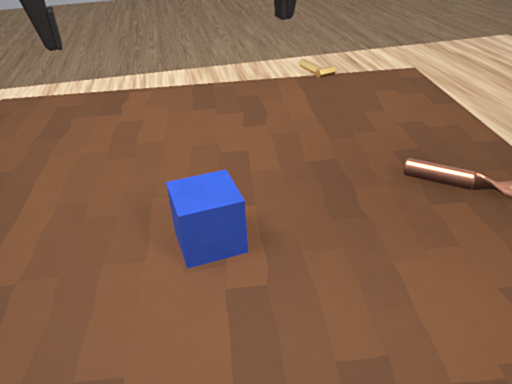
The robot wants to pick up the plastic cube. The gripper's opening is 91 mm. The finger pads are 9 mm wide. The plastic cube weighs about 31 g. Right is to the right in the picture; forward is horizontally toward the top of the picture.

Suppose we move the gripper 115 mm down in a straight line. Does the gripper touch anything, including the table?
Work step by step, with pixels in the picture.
Path of the gripper's tip: [177, 31] to [206, 244]
Height above the table: 110 mm to -6 mm
After 111 mm, a finger hits the table at [286, 220].
Answer: Yes.
